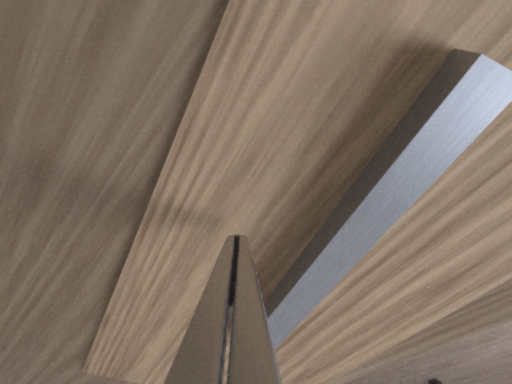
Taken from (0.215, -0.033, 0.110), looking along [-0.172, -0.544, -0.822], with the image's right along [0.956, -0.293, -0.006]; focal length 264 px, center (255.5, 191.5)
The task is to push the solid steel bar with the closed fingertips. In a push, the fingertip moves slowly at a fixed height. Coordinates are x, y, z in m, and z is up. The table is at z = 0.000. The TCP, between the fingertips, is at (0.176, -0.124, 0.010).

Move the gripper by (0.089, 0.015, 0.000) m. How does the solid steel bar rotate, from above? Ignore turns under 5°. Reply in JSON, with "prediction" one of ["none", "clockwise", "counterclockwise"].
{"prediction": "clockwise"}

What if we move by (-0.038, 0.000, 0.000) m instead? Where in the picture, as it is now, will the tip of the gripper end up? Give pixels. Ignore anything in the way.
(171, 252)

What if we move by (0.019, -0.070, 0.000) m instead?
(300, 306)
